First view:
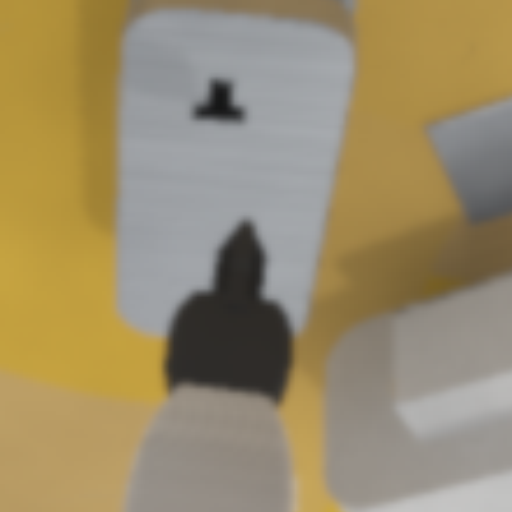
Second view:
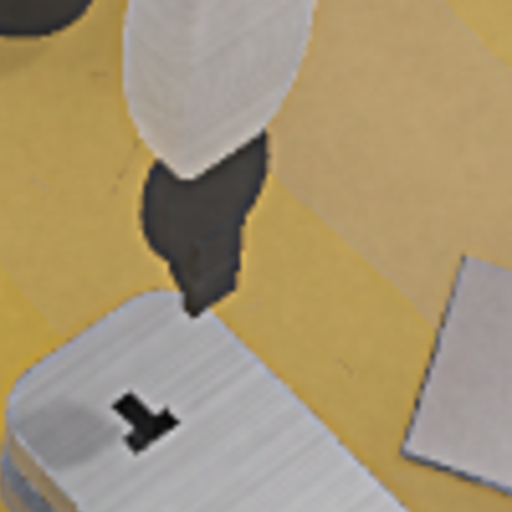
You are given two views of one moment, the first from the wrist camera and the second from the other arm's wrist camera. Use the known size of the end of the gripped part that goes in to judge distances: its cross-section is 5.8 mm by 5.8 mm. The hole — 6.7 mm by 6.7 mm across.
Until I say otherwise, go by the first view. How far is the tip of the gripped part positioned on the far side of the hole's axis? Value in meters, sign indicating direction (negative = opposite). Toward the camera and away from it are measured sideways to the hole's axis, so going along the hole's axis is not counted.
0.0004
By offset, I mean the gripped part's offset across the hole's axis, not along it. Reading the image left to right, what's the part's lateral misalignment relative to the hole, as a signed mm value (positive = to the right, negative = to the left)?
+4.2 mm
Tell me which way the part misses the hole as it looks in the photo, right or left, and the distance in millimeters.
Right, 4.2 millimeters
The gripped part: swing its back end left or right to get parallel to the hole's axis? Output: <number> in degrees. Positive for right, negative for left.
3
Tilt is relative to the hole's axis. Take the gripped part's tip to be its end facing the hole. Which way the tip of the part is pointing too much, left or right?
It points too much to the right.
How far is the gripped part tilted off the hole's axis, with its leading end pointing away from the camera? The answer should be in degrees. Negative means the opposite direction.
5
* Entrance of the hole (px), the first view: (220, 100)
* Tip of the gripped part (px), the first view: (245, 228)
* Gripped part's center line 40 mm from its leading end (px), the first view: (210, 496)
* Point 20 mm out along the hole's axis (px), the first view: (210, 213)
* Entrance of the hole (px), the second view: (139, 418)
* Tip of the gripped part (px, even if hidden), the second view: (194, 302)
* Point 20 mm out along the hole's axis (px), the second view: (161, 330)
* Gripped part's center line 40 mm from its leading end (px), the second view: (215, 55)
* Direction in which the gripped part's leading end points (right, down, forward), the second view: [0.11, 0.49, 0.87]
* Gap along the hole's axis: 0.0217 m
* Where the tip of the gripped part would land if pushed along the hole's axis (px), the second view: (169, 399)
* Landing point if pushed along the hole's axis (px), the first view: (253, 105)
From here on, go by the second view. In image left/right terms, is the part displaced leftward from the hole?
No
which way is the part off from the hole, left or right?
right
